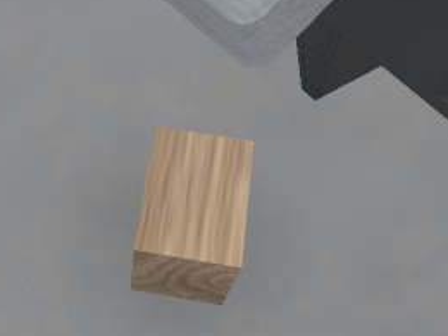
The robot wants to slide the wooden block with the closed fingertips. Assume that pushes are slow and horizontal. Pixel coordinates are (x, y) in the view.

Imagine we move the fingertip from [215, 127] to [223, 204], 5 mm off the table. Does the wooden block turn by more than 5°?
Yes
